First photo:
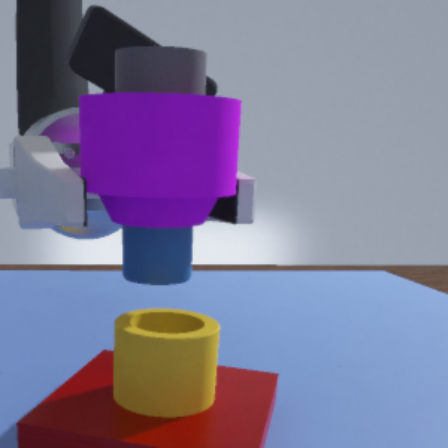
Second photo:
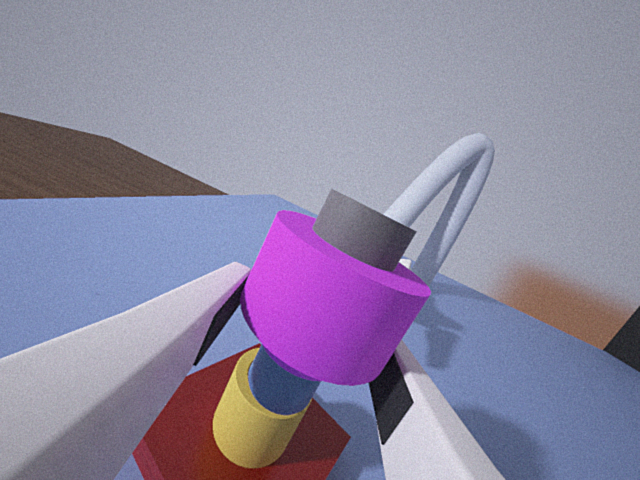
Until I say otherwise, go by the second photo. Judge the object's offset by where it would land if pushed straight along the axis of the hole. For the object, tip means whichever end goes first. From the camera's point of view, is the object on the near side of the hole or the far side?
The near side.

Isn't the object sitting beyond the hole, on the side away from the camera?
No
